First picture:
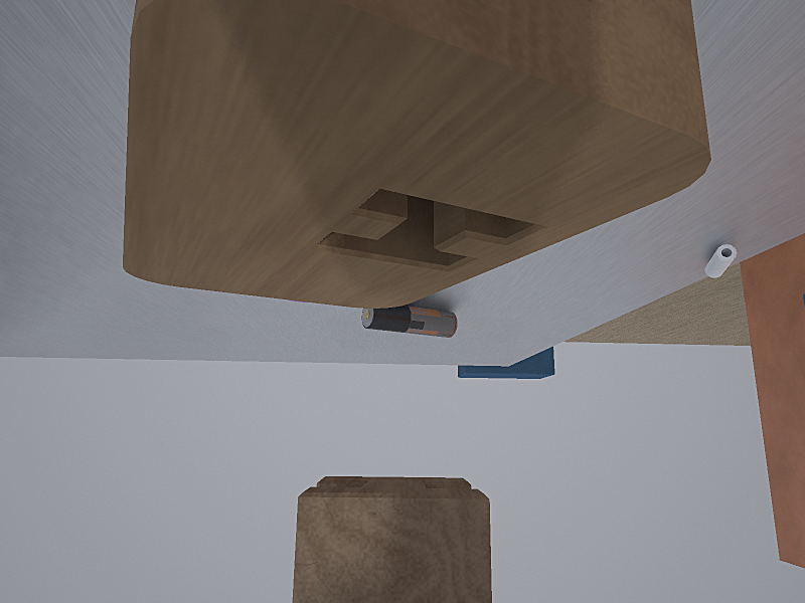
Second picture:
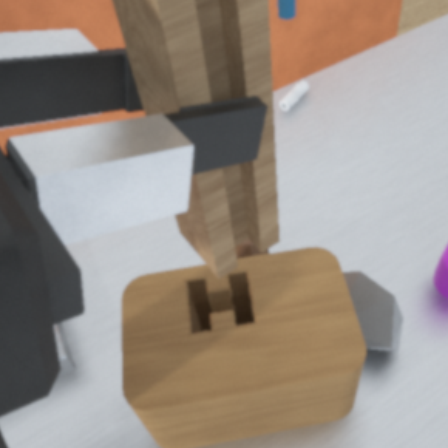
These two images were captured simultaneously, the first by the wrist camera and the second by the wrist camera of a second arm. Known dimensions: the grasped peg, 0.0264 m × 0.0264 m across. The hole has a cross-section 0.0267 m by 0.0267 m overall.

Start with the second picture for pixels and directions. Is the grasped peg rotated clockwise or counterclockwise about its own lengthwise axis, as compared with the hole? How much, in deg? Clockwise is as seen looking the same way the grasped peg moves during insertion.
26° counterclockwise

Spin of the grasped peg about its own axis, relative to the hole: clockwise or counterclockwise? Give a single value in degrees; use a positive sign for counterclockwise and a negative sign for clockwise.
26
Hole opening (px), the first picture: (421, 238)
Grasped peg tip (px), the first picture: (394, 483)
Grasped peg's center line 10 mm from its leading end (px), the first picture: (393, 550)
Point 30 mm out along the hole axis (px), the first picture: (420, 425)
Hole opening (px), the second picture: (219, 300)
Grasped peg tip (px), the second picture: (229, 238)
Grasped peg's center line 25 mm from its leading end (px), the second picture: (221, 189)
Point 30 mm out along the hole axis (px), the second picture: (209, 257)
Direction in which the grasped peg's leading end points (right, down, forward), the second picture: [0.03, 0.58, 0.82]
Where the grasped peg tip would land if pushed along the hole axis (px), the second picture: (239, 297)
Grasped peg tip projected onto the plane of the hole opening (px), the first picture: (397, 252)
